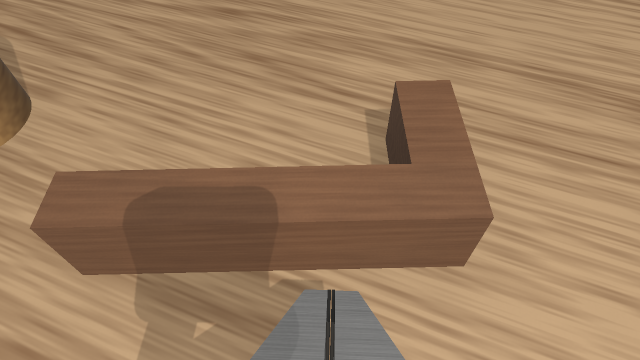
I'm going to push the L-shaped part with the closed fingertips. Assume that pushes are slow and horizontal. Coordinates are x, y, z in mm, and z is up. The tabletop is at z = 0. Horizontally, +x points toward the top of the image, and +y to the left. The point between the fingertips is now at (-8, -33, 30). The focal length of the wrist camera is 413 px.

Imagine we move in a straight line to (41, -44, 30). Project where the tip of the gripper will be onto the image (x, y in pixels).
(359, 173)

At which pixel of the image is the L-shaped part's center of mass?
(309, 203)

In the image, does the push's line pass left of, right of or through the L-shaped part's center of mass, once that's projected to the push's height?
Right of it

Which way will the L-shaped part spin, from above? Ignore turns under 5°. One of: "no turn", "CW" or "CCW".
CCW

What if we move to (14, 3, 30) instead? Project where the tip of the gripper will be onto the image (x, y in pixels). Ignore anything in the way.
(215, 243)
